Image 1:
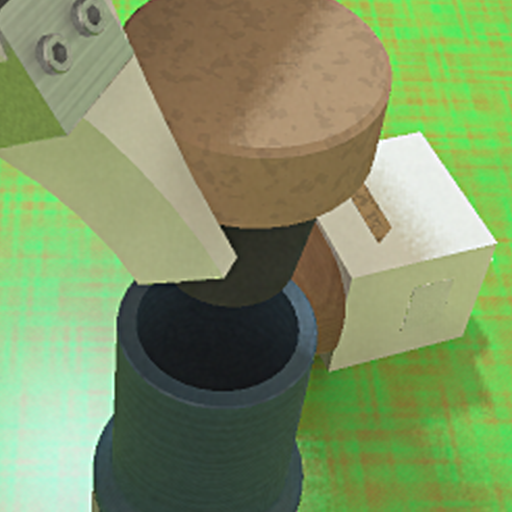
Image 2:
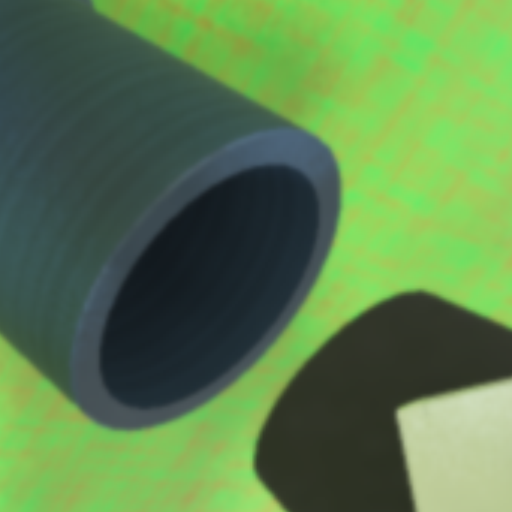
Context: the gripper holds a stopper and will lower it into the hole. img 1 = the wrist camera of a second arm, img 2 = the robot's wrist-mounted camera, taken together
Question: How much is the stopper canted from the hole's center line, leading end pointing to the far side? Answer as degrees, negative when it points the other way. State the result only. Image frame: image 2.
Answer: 0
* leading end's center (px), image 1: (228, 253)
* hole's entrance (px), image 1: (217, 323)
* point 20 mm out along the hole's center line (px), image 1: (227, 249)
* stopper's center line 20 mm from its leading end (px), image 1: (239, 169)
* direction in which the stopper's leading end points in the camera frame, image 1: [-0.06, 0.69, 0.72]
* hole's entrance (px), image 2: (210, 295)
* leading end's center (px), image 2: (347, 395)
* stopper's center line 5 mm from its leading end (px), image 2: (388, 425)
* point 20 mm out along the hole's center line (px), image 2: (352, 401)
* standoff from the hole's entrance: 19.2 mm
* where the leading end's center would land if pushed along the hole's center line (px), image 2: (212, 294)
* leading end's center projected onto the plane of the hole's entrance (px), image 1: (219, 323)
